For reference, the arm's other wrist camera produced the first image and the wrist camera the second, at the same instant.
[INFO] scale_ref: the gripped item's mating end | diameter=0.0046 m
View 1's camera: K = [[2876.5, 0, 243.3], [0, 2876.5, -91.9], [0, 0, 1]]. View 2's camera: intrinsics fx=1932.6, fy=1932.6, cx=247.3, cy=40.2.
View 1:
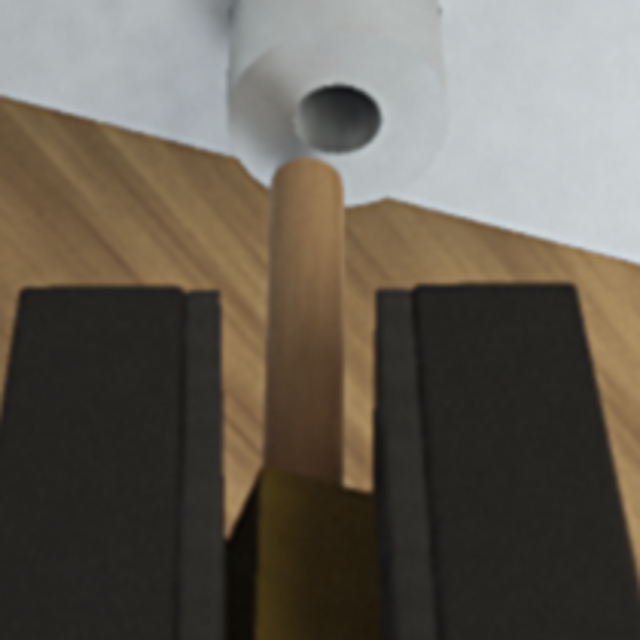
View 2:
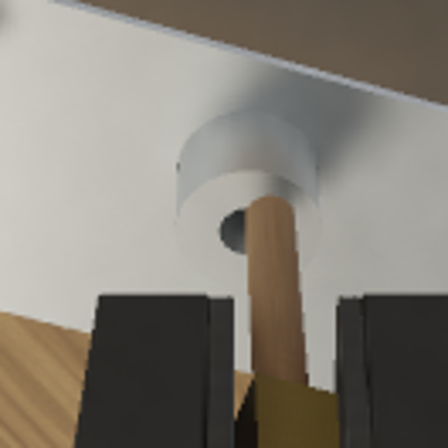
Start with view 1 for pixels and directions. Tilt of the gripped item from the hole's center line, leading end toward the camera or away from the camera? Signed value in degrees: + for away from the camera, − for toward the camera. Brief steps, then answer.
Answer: Leading end at [306, 185]
30 mm back along its center line: [302, 549]
If it were straight, that would be at [310, 538]
The difference has a component of 11.0 px away from the camera
At about 13.23 px/mm, that's 11.0 / 13.23 = 0.8 mm
Its tail end leans asin(0.8 / 30) = 2° that way, so its leading end points toward the camera
Answer: -2
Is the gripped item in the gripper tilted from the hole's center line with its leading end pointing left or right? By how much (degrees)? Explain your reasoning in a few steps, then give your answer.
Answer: Leading end at [306, 185]
30 mm back along its center line: [302, 549]
If it were straight, that would be at [310, 538]
The difference has a component of 8.4 px left
At about 18.58 px/mm, that's 8.4 / 18.58 = 0.5 mm
Its tail end leans asin(0.5 / 30) = 1° that way, so its leading end points right
Answer: 1 deg right
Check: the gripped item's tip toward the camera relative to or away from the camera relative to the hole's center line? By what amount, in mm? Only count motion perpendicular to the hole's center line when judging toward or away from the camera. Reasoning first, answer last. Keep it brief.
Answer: View 1: leading end at [306, 185], hole at [337, 119]
View 2: leading end at [270, 216], hole at [248, 231]
Let g be the gap along the axis, d the offset away from view 1's camera, and s the offset to the right in view 1
s ≈ -2.0 mm
In view 1 it looks 4.1 mm out along the axis: 0.61 g + 0.79 d + 0.01 s = 4.1
In view 2 it looks -1.4 mm out along the axis: 0.6 g - 0.8 d = -1.4
Solving: g = 2.3 mm, d = 3.5 mm
Answer: 3.5 mm away
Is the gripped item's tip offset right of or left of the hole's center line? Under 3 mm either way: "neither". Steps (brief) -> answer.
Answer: Leading end at [306, 185], hole at [337, 119]
Gap along the axis ≈ 2.3 mm
Pushed straight in, it lands at [306, 163]
Its miss has a component of 32.0 px left
Scale that way ≈ 15.94 px/mm
Offset = 32.0 / 15.94 = 2.0 mm
Answer: neither
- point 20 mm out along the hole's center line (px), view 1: [343, 336]
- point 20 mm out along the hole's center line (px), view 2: [251, 371]
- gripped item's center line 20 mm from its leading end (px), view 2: [278, 352]
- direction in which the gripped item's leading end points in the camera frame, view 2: [-0.03, -0.49, 0.87]
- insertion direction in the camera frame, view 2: [-0.01, -0.51, 0.86]
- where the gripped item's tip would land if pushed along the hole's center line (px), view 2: [269, 201]
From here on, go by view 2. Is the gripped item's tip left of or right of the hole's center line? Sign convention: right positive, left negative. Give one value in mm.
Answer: +2.0
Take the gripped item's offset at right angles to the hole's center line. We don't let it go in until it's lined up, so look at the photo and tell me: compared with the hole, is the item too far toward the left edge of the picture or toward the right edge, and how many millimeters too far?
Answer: Toward the right edge, 2.0 mm
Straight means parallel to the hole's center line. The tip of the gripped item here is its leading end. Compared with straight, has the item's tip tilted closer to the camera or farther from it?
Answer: Farther from the camera.
